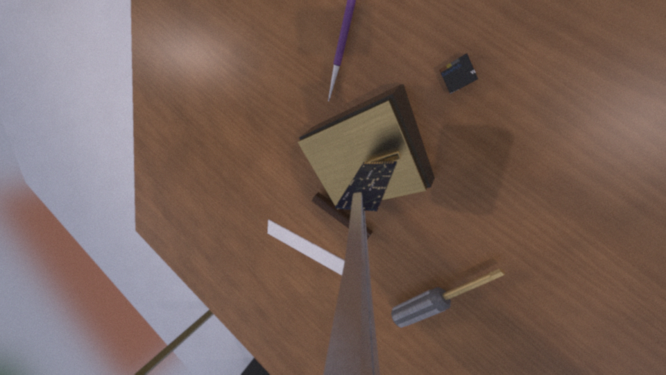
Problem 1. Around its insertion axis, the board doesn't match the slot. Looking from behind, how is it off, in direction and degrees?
Clockwise by 16.7°
